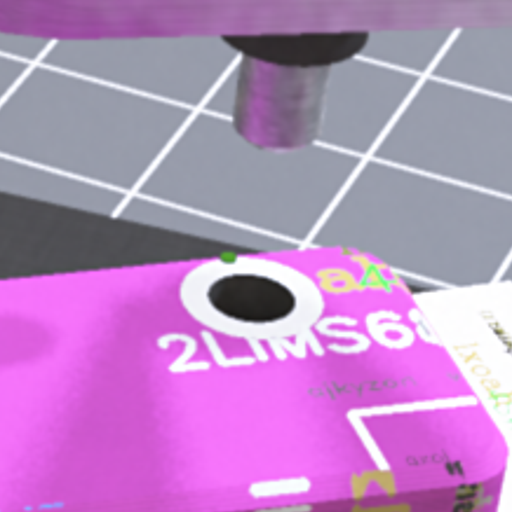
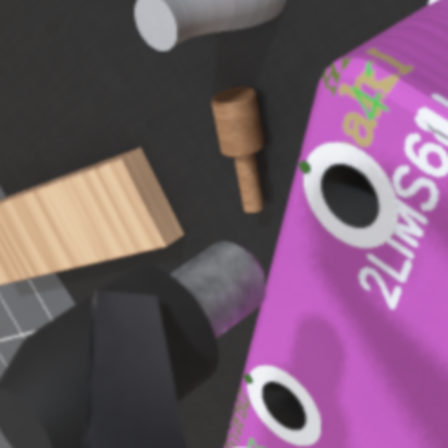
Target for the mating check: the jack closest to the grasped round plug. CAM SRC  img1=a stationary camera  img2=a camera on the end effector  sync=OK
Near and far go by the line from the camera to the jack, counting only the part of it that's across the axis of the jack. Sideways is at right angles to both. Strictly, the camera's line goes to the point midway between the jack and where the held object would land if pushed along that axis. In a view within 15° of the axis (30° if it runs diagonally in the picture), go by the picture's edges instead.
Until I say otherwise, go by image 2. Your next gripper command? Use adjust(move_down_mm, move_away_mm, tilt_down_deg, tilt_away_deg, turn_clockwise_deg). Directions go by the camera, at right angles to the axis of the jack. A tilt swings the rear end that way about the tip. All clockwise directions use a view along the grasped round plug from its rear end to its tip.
adjust(0.1, 0.0, 0, 0, 0)

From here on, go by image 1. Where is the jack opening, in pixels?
(251, 298)

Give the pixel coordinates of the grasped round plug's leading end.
(275, 135)

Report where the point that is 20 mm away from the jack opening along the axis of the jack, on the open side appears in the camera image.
(273, 150)

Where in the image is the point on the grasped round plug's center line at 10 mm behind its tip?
(286, 58)

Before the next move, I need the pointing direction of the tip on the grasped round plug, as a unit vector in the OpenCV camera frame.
[-0.01, 0.81, 0.59]

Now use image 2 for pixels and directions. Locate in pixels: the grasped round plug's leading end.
(244, 270)

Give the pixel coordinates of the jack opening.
(349, 196)

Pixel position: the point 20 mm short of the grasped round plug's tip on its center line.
(133, 349)

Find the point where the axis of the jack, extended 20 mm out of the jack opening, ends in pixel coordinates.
(253, 264)

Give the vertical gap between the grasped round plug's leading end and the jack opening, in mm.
21.8

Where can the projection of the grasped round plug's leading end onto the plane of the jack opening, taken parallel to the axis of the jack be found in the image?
(349, 195)

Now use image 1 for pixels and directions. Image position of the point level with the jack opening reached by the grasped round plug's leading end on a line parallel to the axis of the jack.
(251, 297)
